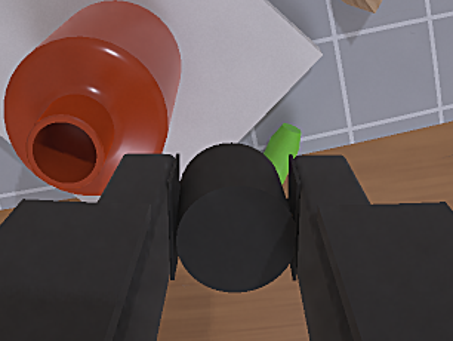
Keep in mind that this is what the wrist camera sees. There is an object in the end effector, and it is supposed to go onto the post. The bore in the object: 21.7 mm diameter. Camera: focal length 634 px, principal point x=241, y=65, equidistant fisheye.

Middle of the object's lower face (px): x=230, y=190
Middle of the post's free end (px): x=64, y=153
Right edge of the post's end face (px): x=101, y=164
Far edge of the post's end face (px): x=57, y=186
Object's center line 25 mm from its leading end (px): x=236, y=237
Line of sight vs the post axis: 28 degrees
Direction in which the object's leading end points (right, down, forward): [-0.07, -0.19, 0.98]
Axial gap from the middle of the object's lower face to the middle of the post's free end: 10.3 mm
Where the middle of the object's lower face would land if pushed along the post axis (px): x=229, y=171
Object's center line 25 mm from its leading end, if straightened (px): x=231, y=246
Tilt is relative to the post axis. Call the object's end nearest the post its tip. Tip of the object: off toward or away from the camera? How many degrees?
Away, 5°
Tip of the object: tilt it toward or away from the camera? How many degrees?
Toward, 5°
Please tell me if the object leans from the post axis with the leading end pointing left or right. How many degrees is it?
Left, 1 degree
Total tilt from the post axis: 5 degrees
